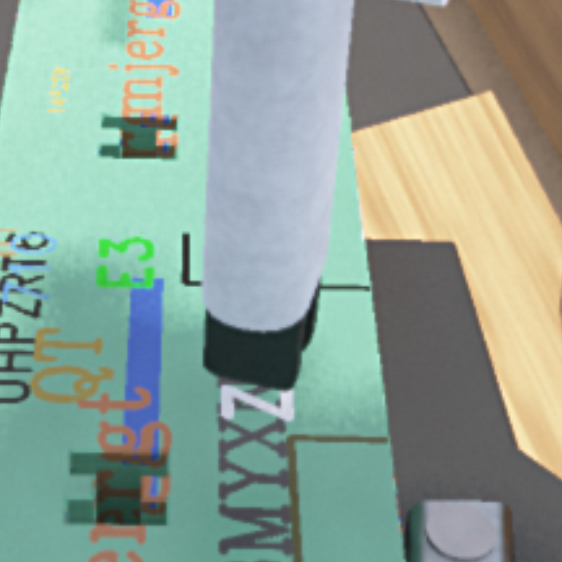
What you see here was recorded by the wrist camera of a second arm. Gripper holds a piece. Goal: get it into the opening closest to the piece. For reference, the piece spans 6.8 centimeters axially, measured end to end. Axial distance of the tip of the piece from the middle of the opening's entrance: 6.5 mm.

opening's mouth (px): (118, 485)
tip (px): (259, 359)
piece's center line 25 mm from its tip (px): (285, 8)
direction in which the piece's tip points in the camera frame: [-0.03, 0.78, 0.63]
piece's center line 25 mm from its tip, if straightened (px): (284, 0)
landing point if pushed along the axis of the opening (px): (254, 435)
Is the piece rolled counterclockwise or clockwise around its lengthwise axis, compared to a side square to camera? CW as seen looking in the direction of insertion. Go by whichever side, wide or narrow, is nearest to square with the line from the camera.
clockwise
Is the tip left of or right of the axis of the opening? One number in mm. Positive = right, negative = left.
8.4
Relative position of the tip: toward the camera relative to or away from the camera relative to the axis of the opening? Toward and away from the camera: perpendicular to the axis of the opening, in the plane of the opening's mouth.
away
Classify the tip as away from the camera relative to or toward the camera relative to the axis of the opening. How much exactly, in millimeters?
away, 4.8 mm
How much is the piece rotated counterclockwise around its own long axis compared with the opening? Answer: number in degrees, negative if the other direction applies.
-16
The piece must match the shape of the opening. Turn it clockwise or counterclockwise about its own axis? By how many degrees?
counterclockwise, 16 degrees
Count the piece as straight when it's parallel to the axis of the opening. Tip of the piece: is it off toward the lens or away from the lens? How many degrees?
Away from the lens, 2°
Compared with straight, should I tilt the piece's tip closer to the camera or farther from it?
Closer to the camera.
